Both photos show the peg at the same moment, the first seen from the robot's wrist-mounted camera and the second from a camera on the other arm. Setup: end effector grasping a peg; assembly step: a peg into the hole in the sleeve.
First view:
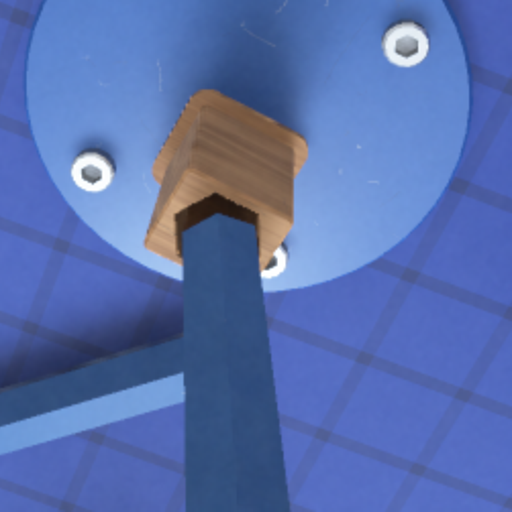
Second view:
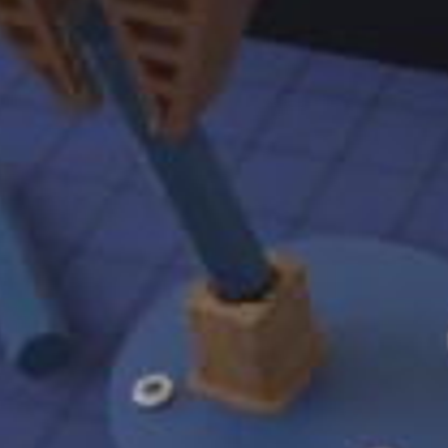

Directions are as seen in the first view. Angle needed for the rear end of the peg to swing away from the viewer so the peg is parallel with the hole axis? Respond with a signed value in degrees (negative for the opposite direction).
-8.4

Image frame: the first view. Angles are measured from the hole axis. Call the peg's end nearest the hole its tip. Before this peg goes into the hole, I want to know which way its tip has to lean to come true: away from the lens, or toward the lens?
Away from the lens

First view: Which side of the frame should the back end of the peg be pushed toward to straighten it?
Left

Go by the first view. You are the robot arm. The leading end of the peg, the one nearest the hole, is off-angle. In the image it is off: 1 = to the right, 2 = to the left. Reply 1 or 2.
2
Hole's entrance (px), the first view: (217,235)
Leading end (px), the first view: (219,242)
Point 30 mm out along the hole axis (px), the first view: (182,446)
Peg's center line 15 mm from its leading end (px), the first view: (227,350)
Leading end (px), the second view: (240,276)
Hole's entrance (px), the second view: (243,279)
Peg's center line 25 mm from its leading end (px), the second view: (185,170)
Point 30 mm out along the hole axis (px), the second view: (213,125)
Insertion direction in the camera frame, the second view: [0.10, 0.77, 0.63]
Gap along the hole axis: 1.1 mm
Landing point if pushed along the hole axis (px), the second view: (241,281)
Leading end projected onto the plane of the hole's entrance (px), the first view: (220,237)

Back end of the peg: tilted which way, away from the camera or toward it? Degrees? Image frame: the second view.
Toward the camera, 6.5°

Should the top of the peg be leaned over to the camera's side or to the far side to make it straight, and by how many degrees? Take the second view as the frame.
To the far side, 6.5 degrees.
